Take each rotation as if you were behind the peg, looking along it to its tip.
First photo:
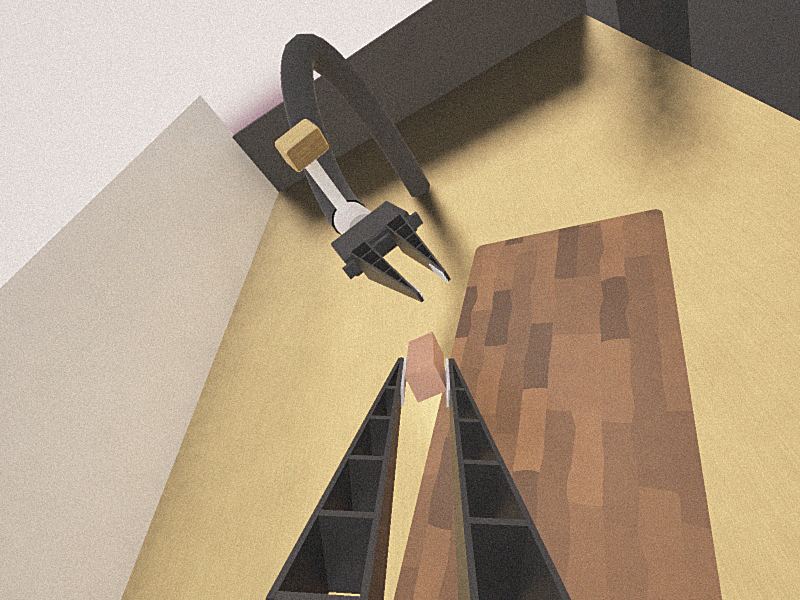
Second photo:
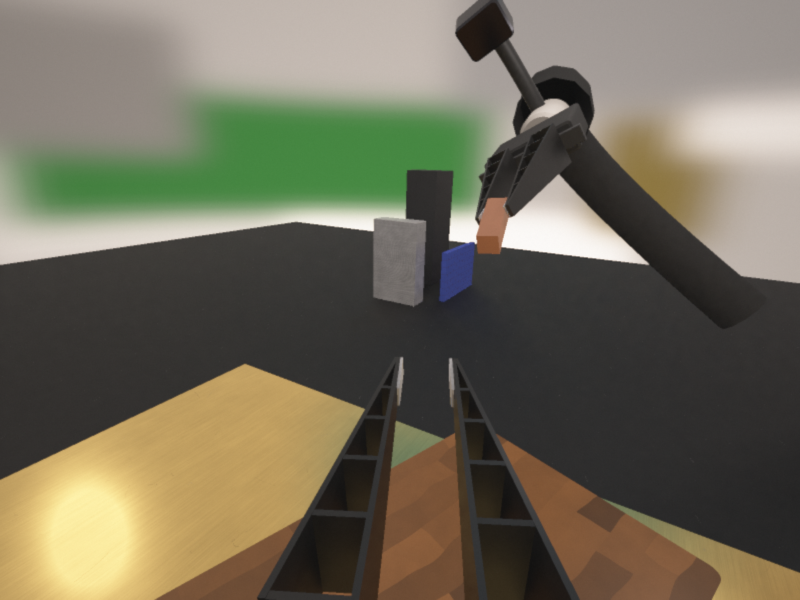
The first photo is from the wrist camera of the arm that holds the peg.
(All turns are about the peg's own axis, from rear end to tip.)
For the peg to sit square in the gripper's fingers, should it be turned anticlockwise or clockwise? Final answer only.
clockwise
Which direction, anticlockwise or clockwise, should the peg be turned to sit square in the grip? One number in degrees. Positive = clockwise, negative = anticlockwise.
25.5
